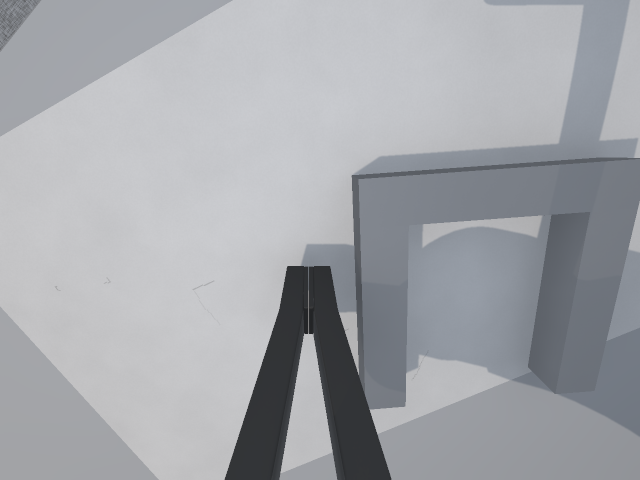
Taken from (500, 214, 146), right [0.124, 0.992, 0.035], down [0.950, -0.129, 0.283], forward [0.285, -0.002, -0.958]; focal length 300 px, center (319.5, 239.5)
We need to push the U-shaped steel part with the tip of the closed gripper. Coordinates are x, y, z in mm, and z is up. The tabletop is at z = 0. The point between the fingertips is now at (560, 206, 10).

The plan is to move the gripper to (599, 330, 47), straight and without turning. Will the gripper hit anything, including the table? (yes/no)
yes

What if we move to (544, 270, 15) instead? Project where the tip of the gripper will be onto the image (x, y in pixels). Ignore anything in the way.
(443, 234)
